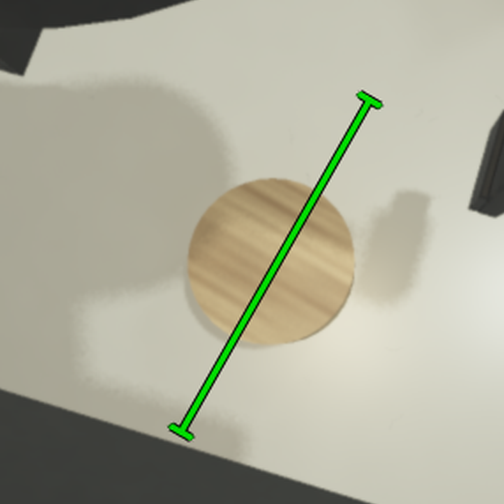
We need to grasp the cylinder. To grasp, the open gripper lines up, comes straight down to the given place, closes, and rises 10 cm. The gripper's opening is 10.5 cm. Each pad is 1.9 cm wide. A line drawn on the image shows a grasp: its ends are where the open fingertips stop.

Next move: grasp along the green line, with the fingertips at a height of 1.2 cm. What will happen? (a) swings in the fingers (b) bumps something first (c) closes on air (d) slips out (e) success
e
